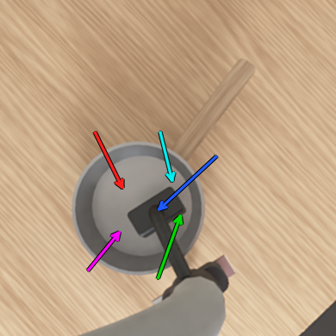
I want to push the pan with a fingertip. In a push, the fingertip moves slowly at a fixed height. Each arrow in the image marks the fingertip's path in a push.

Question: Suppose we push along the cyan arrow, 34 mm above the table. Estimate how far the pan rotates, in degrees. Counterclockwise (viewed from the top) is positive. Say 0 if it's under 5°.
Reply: -20
